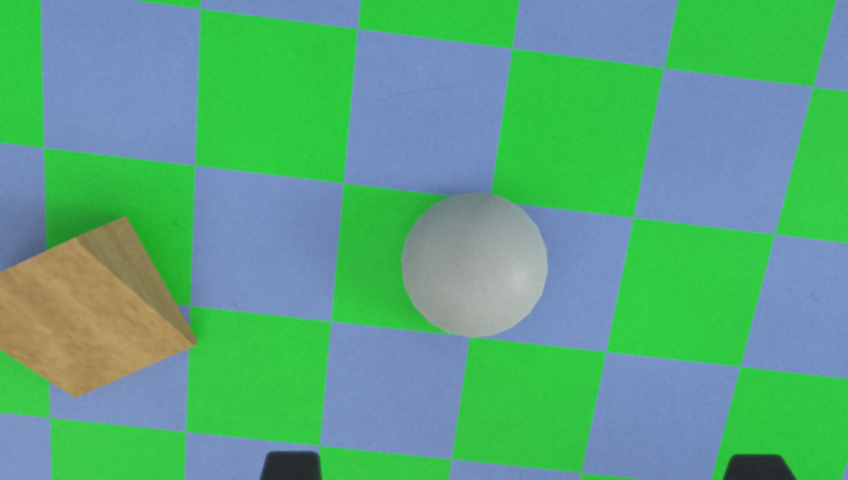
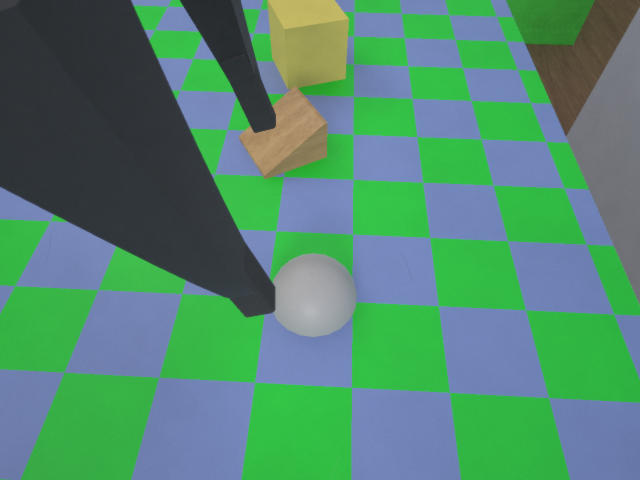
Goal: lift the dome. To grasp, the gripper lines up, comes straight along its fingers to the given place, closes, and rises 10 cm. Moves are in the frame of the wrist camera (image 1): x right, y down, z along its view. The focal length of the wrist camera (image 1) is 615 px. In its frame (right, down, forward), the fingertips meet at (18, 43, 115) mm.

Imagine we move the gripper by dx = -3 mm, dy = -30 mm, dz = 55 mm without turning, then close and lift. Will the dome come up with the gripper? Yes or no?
No
